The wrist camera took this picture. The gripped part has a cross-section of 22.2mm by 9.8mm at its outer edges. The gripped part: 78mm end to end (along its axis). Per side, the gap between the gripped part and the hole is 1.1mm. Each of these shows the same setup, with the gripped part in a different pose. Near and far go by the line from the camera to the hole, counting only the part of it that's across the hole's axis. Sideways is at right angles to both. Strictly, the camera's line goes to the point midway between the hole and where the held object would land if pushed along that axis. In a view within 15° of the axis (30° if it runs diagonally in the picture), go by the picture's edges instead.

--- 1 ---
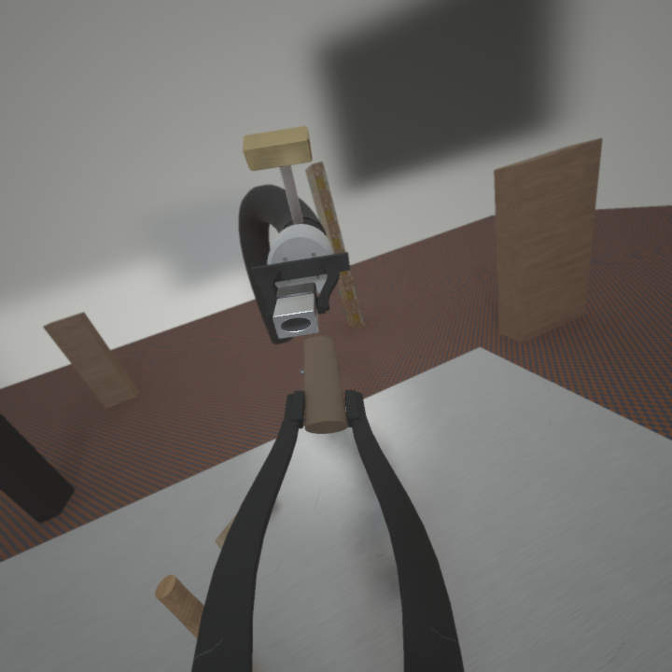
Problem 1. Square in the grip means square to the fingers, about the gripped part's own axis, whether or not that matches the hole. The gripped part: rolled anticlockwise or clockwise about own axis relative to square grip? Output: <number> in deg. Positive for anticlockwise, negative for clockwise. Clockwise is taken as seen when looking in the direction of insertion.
0.0
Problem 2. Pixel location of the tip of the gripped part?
(318, 341)
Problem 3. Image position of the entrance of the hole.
(296, 325)
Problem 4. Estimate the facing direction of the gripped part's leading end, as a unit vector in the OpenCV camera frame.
[-0.10, -0.54, 0.83]

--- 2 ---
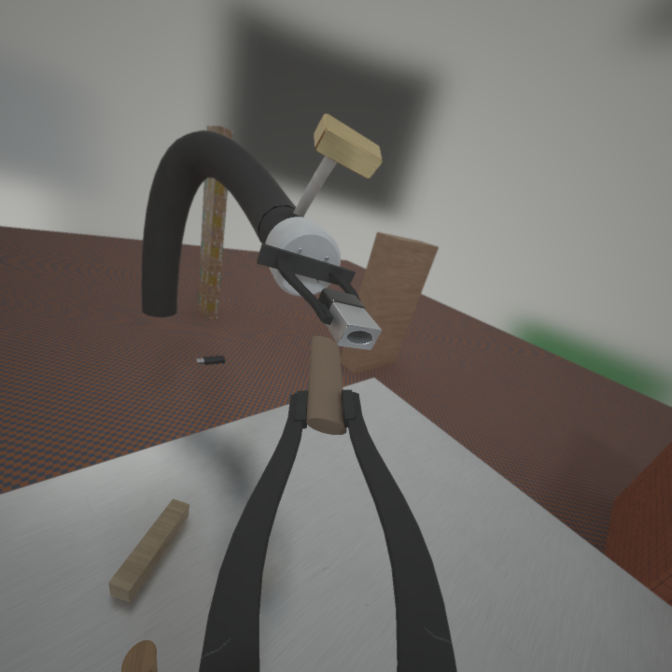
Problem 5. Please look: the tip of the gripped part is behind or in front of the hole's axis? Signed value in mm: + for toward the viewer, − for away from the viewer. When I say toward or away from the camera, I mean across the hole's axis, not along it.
19.4
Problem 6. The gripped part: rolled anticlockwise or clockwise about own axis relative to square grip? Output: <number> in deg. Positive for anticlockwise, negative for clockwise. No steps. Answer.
-25.4
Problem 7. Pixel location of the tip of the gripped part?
(325, 343)
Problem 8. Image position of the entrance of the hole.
(360, 337)
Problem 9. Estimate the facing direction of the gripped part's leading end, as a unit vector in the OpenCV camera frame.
[-0.04, -0.52, 0.85]

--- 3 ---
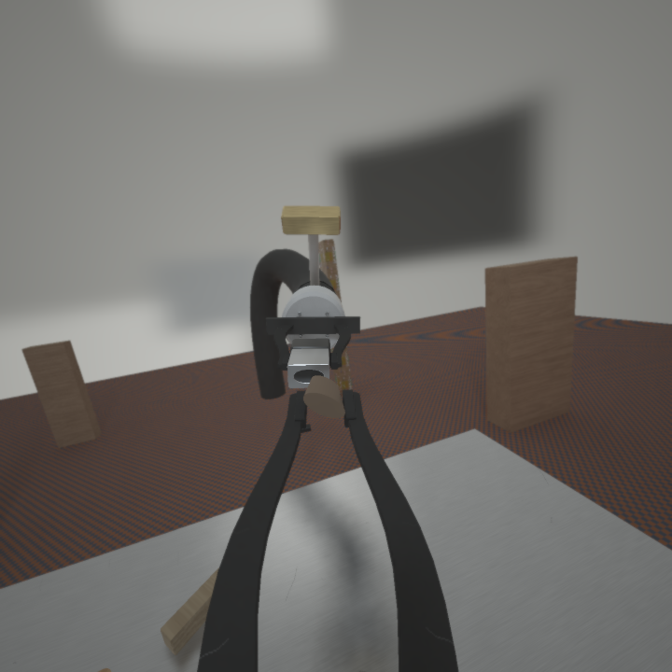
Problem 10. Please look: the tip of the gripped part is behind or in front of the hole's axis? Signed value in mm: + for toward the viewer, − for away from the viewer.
0.8
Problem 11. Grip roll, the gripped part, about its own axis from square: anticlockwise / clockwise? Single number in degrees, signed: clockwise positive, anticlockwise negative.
24.8
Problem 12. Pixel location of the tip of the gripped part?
(325, 383)
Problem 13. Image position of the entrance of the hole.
(308, 376)
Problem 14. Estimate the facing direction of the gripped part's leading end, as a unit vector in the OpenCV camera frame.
[-0.03, 0.03, 1.00]

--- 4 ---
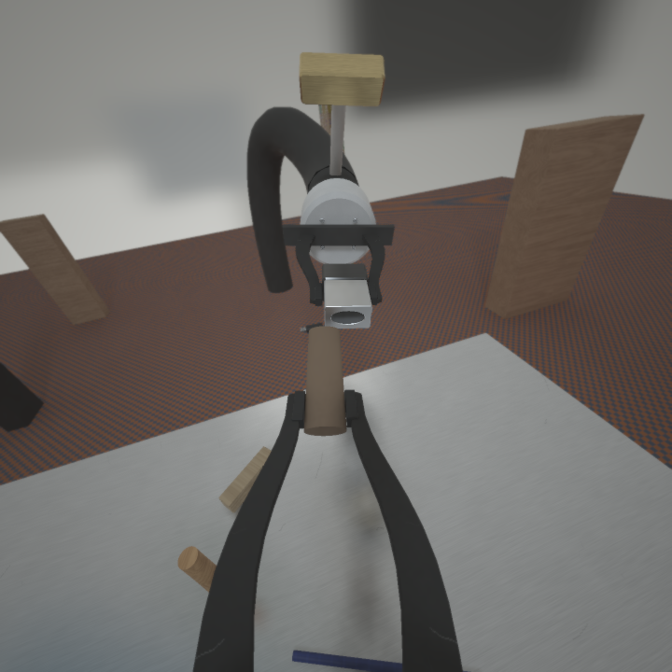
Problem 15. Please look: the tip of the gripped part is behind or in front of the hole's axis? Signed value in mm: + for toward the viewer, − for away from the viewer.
-5.4
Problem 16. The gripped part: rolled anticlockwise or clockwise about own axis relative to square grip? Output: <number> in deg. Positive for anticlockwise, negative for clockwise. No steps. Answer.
0.0
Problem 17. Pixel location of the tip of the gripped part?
(324, 331)
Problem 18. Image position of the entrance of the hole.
(347, 317)
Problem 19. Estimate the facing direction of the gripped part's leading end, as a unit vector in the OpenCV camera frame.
[-0.04, -0.68, 0.74]

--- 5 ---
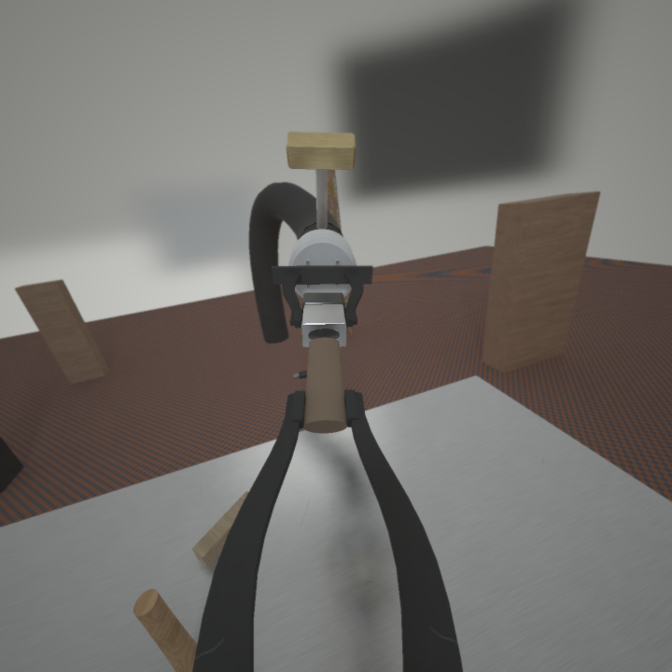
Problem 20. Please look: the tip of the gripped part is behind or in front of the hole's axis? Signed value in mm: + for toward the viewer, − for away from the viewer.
0.0
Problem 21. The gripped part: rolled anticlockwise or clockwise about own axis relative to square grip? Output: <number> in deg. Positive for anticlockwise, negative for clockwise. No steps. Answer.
0.0
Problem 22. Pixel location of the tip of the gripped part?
(324, 343)
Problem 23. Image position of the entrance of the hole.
(324, 335)
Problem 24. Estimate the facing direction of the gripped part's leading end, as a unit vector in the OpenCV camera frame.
[-0.04, -0.52, 0.85]

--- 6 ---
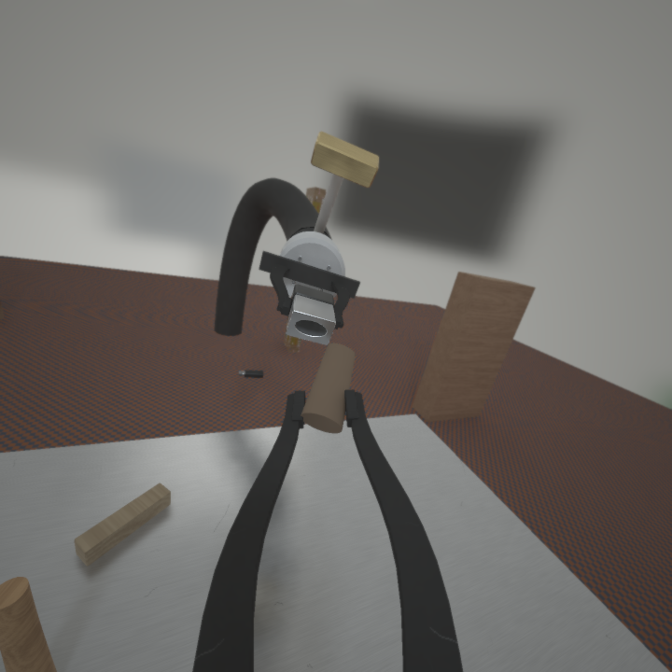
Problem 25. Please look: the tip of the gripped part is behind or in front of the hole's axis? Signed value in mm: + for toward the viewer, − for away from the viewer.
-15.3
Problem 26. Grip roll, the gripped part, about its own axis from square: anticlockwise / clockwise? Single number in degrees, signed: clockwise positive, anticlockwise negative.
19.1
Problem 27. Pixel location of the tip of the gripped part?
(341, 350)
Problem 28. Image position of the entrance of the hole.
(311, 328)
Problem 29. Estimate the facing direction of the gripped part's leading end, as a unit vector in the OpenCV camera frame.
[0.15, -0.42, 0.89]

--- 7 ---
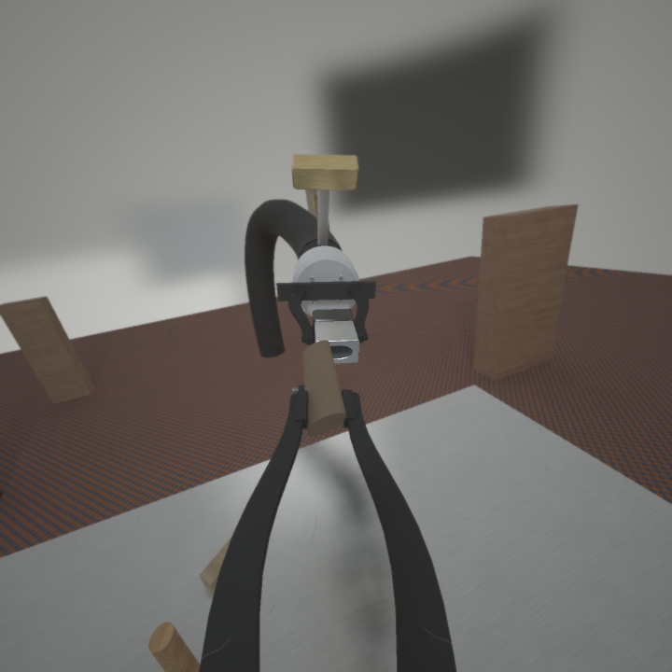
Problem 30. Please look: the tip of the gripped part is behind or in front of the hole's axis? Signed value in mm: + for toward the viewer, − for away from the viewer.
8.9
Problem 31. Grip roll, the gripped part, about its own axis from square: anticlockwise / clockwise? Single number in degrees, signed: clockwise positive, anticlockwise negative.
-28.7
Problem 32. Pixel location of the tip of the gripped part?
(316, 348)
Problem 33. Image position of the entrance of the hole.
(337, 352)
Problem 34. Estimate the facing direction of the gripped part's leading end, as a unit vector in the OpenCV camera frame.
[-0.13, -0.45, 0.88]

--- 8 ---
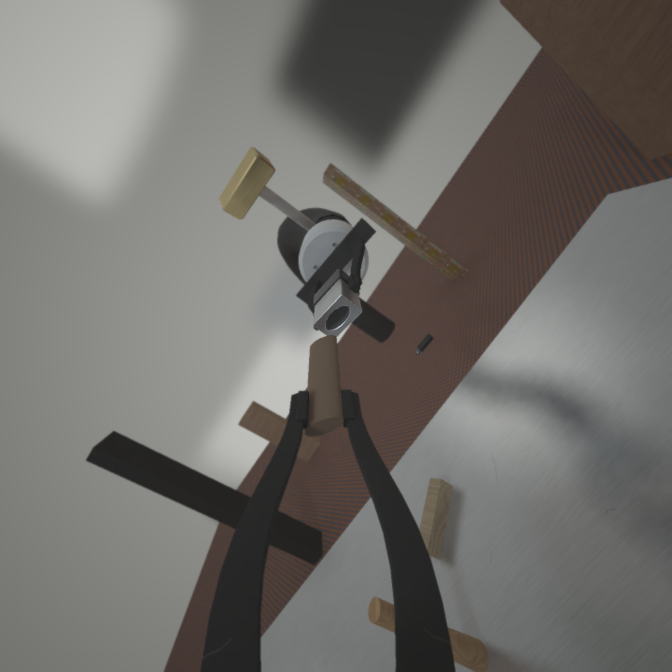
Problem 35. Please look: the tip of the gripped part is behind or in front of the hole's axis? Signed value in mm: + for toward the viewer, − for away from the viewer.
-14.4
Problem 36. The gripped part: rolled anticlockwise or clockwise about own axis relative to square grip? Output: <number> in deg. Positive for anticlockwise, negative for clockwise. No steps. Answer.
29.0
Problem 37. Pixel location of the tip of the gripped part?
(323, 343)
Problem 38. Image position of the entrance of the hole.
(337, 318)
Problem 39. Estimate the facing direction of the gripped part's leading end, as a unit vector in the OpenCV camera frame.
[-0.04, -0.52, 0.85]
